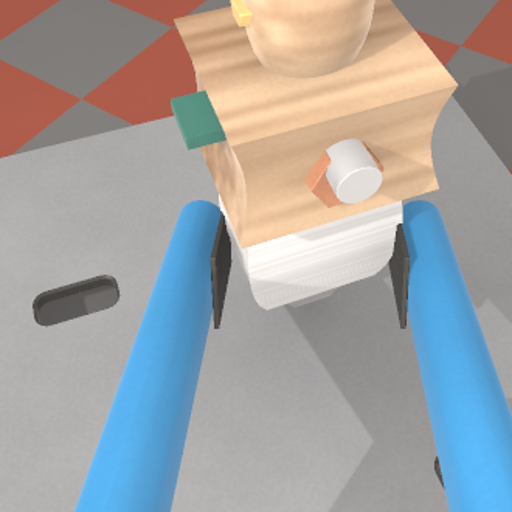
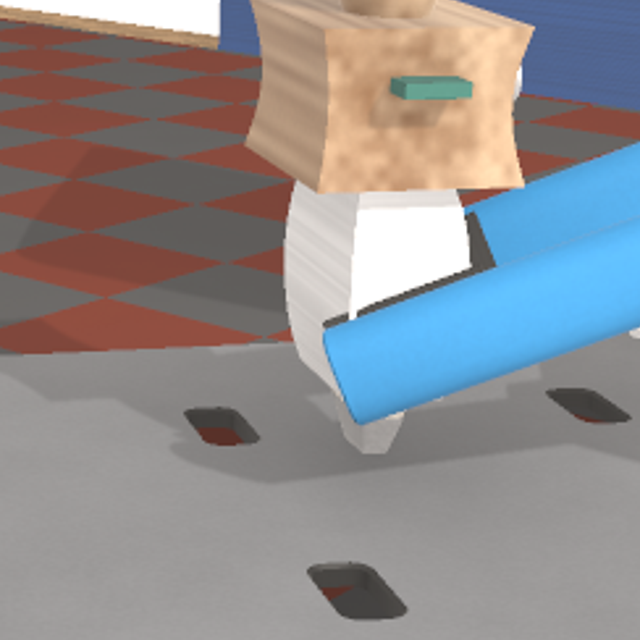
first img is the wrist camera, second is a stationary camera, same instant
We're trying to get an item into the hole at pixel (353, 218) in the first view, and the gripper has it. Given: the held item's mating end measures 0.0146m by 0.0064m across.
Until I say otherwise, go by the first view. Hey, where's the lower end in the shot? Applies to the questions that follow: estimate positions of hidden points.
[309, 293]

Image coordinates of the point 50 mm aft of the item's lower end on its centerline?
[309, 104]

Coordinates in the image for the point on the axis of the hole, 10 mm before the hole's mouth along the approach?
[355, 187]

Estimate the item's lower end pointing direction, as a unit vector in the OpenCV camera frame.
[0.00, 0.68, 0.73]

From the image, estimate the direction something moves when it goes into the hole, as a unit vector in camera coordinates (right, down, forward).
[0.00, 0.68, 0.73]

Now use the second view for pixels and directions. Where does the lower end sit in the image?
[365, 443]

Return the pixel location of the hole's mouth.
[221, 425]

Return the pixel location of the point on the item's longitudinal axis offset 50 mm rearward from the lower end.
[382, 86]

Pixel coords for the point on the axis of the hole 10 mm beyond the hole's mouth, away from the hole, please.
[223, 359]

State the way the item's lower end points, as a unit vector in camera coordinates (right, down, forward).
[-0.03, 0.98, 0.21]

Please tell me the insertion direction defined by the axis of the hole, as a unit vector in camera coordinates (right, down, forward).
[-0.03, 0.98, 0.21]

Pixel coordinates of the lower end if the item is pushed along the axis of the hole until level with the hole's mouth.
[364, 457]

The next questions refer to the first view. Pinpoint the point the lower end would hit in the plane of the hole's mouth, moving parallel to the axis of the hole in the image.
[309, 299]

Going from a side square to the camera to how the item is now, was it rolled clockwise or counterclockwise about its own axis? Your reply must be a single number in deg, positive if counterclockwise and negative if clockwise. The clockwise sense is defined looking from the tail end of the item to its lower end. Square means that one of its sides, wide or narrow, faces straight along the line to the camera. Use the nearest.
21

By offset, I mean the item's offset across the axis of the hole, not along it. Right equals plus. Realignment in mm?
8.5 mm

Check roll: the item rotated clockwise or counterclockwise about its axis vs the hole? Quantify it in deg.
Counterclockwise, 1°

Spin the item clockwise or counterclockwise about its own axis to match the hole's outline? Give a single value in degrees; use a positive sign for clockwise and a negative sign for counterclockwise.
1

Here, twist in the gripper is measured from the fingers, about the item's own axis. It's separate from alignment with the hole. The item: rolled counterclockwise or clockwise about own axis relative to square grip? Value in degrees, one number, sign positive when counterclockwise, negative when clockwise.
21

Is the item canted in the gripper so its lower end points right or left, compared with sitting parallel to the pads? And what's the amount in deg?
0°

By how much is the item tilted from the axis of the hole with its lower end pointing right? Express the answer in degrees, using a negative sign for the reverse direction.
0

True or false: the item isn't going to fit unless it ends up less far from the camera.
False

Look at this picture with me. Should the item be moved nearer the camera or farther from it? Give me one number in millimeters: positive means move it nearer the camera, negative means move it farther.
-21.3 mm

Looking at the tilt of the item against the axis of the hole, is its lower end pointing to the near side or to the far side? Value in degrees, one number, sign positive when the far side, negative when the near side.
0

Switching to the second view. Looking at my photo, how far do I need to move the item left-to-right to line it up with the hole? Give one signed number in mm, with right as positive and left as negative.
-20.4 mm
